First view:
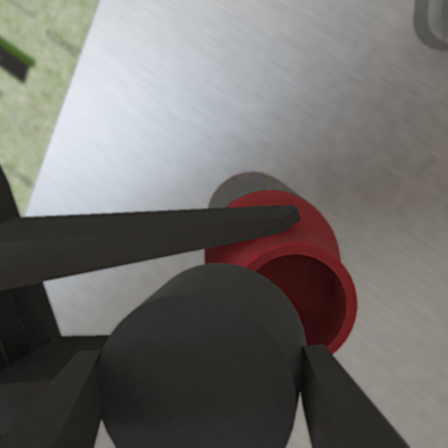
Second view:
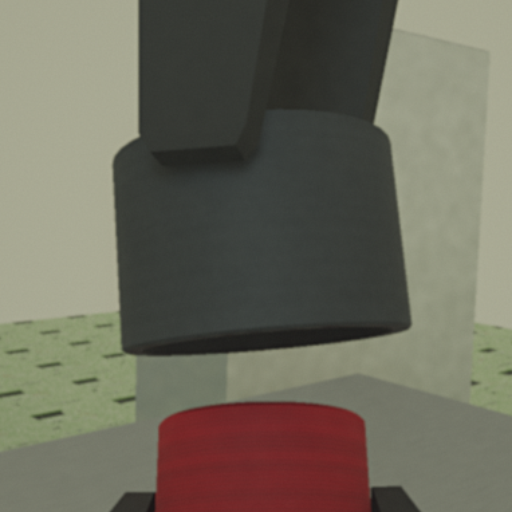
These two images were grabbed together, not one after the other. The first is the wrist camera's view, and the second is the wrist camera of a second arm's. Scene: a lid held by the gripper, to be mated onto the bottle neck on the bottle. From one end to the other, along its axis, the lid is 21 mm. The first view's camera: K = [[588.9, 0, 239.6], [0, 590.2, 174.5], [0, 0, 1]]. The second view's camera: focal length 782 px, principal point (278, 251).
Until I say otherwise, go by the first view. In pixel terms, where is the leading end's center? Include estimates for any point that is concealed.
(222, 345)
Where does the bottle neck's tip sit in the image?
(294, 306)
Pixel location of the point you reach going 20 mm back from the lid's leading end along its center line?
(194, 391)
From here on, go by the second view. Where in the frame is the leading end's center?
(267, 342)
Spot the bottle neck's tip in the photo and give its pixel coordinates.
(262, 423)
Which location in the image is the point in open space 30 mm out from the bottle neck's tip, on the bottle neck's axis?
(259, 213)
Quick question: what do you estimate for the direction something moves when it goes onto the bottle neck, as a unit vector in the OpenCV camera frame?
[0.02, 0.92, -0.40]
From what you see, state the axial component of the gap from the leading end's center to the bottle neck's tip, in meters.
0.0060 m
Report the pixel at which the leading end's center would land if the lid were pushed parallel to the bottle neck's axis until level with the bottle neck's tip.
(268, 394)
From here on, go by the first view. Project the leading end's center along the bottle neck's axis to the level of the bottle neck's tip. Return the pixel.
(221, 335)
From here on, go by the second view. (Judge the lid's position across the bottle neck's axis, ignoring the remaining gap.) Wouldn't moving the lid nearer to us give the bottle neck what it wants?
No
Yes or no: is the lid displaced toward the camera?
Yes
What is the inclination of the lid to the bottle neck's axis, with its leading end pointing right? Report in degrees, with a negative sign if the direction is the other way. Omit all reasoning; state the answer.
3.9
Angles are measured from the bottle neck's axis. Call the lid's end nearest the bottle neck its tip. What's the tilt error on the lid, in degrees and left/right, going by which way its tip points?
3.9° right
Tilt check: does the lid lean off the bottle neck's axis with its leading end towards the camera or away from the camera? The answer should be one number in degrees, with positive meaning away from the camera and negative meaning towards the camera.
13.0
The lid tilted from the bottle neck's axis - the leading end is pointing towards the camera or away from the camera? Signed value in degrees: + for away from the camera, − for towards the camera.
13.0
